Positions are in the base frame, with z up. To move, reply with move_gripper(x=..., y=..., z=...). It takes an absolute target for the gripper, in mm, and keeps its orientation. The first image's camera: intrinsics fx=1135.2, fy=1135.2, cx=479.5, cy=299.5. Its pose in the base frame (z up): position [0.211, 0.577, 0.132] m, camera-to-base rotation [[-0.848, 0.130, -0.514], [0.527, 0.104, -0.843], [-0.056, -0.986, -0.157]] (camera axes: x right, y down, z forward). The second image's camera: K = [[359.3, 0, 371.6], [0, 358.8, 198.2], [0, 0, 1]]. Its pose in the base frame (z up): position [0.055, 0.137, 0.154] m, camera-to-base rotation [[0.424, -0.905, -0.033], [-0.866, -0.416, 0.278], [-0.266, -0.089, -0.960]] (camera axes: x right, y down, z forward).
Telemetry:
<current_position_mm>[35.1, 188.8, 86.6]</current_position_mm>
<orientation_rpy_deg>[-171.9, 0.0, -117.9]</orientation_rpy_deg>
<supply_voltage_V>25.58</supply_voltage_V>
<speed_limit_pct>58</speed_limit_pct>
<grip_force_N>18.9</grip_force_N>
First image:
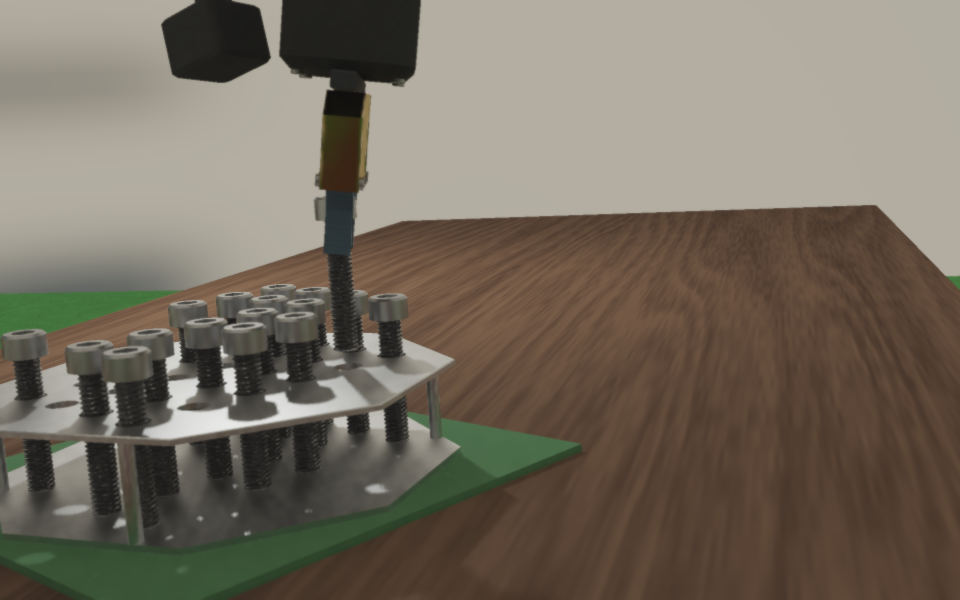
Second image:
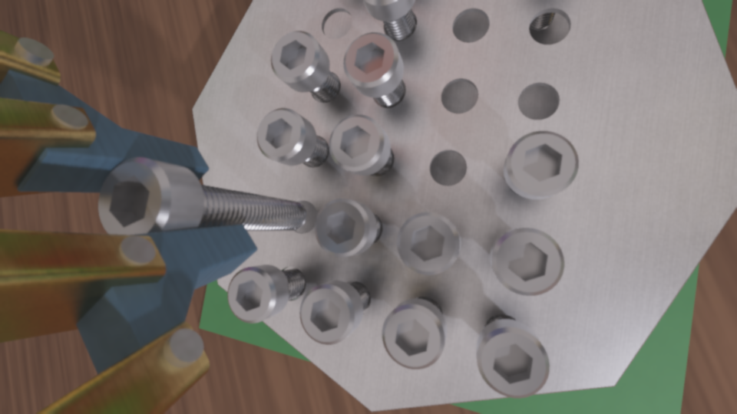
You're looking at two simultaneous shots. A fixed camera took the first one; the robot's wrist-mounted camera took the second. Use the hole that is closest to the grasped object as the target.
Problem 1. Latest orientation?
[-171.9, 0.0, -117.9]
